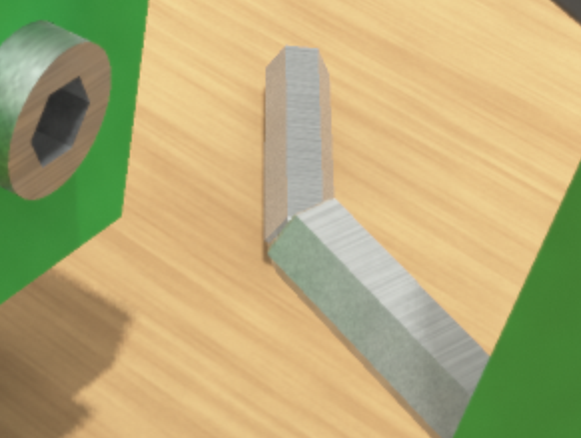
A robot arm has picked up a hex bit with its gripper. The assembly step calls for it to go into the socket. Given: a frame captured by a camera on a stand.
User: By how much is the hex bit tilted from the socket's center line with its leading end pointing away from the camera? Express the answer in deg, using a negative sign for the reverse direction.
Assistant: +6

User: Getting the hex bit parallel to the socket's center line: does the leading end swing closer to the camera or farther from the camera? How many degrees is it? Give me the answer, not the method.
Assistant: closer, 6°

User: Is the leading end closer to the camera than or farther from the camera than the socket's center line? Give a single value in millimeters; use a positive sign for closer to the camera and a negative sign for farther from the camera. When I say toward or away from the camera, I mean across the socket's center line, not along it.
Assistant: -3.6

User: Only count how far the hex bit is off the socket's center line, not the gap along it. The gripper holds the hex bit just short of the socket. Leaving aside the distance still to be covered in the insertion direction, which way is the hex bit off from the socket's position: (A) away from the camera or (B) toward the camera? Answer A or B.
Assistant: A

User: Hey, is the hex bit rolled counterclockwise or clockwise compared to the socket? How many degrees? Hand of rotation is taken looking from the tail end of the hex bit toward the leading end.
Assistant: counterclockwise, 5°

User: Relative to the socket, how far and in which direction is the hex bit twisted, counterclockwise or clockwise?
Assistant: It's twisted 5° counterclockwise.
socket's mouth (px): (60, 122)
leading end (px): (302, 233)
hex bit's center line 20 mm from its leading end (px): (452, 389)
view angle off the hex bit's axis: 64°
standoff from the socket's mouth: 24.3 mm
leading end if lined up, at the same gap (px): (285, 232)
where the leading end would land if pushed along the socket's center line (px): (79, 124)
